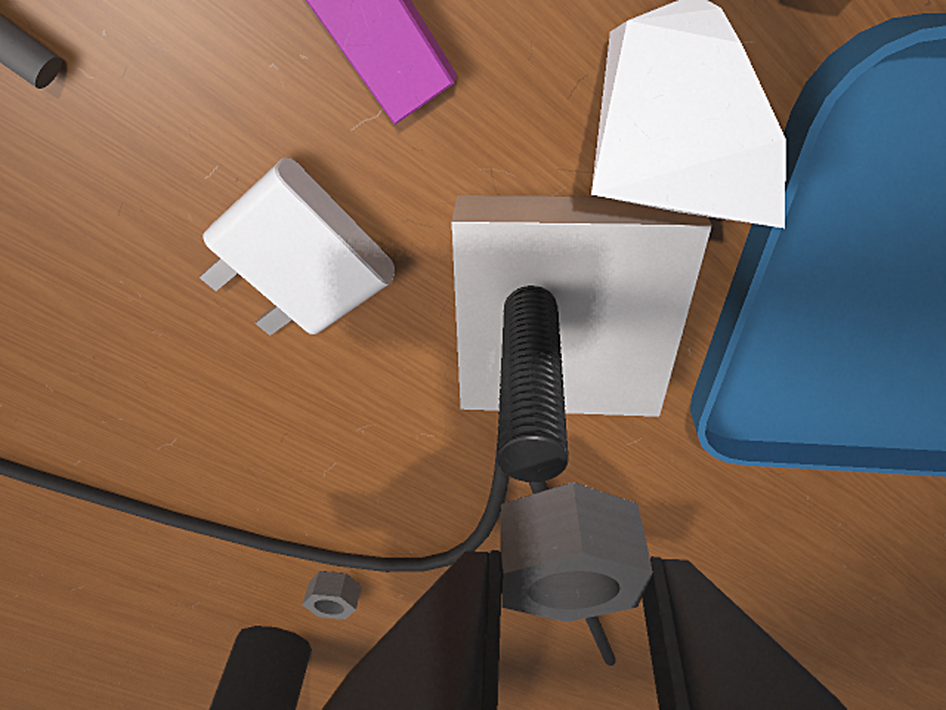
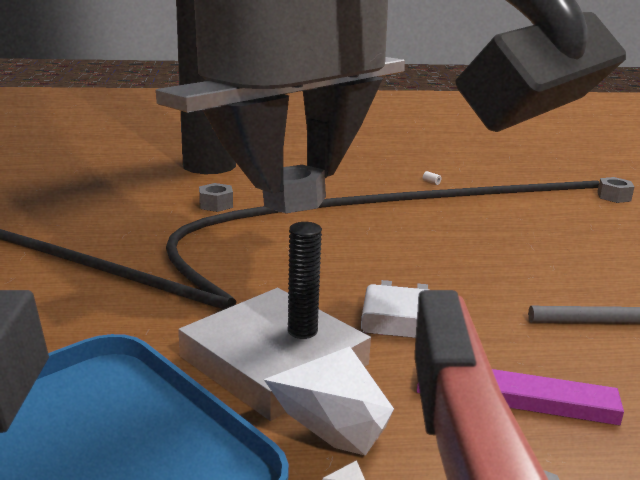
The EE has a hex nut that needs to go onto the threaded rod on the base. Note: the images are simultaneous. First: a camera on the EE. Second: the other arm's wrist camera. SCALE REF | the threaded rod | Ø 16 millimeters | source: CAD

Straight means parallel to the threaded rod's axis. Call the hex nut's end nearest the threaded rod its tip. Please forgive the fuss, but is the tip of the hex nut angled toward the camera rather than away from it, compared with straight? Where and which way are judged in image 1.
Yes
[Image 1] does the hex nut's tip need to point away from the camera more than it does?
yes
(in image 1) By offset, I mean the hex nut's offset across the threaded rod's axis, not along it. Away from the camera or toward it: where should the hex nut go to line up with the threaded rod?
Toward it
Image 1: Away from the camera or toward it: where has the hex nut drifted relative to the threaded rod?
Away from it
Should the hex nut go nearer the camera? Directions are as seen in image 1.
Yes
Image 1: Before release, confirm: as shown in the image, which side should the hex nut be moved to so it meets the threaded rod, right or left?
Left
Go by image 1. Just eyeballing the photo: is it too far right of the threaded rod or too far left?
It's too far right.
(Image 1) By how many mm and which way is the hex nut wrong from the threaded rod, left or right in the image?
6.3 mm right
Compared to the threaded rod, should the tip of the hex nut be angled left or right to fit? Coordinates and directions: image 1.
Right.
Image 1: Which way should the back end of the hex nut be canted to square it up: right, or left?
It should be canted left.
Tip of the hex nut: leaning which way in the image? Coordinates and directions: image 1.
Left
